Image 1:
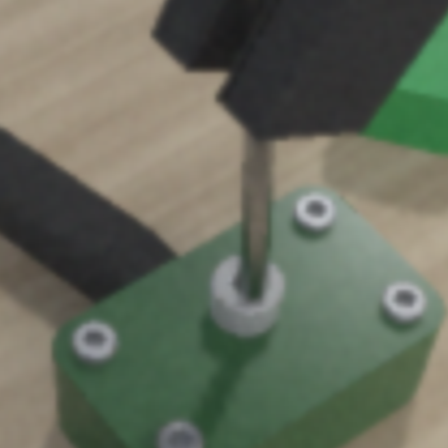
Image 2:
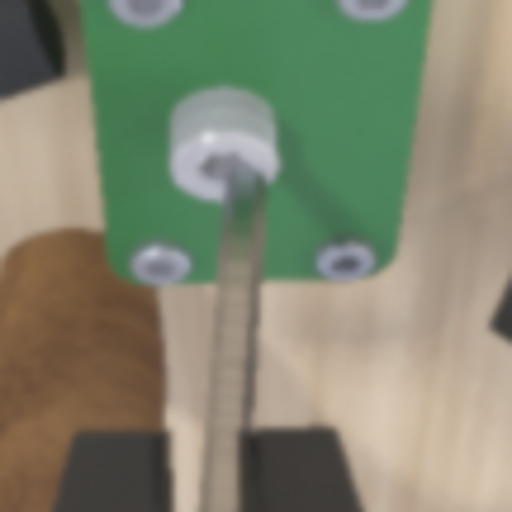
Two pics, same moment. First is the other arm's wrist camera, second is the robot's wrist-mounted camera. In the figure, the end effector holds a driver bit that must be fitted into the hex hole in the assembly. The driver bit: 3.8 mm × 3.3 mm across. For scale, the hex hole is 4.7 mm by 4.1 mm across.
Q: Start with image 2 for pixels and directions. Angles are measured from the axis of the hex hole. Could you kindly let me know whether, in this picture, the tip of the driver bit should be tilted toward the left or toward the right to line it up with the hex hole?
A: The tip should be tilted toward the left.

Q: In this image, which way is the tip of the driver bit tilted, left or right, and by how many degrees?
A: Right, 5.6 degrees

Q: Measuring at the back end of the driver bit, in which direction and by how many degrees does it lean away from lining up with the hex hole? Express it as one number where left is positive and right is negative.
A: +5.6°

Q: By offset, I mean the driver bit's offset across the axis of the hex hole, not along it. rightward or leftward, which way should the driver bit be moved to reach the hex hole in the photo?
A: leftward
